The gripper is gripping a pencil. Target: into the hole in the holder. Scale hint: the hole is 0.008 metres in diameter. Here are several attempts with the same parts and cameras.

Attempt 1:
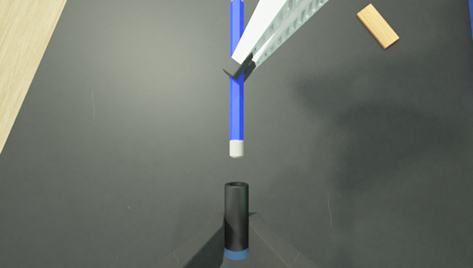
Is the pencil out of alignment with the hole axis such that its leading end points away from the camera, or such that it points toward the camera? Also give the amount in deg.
0.0 deg

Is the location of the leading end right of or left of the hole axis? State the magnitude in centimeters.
0.00 cm

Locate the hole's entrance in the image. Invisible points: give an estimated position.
x=236, y=184

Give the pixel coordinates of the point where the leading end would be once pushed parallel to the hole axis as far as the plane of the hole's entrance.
x=236, y=184

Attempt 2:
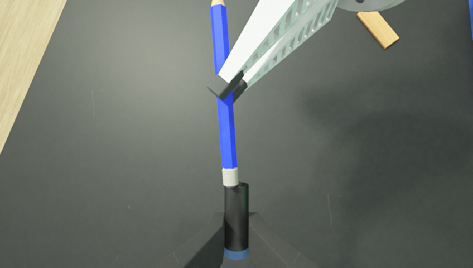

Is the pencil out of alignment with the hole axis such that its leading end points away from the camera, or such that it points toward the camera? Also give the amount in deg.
away, 5.9 deg

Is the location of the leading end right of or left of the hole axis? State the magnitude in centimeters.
left, 0.28 cm

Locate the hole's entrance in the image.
x=236, y=184

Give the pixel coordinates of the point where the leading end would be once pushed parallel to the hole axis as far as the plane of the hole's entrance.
x=231, y=188
